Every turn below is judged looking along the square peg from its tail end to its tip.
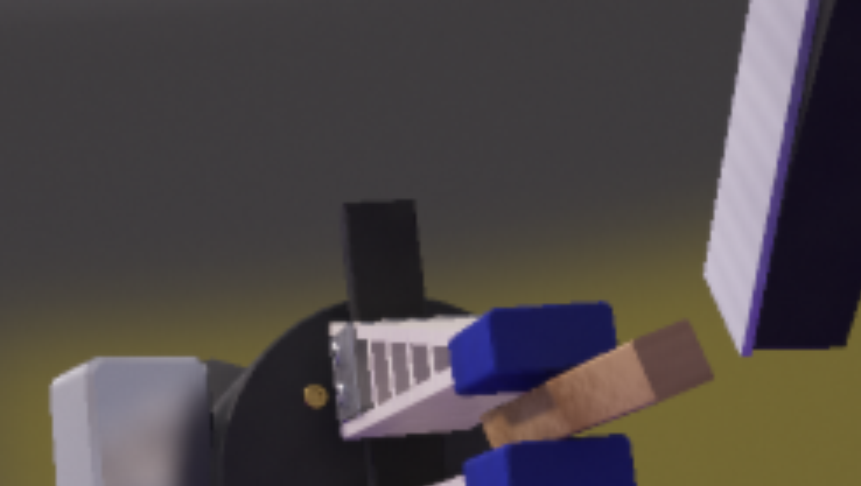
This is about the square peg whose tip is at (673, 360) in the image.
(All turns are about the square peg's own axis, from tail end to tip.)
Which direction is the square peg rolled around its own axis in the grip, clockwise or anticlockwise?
clockwise
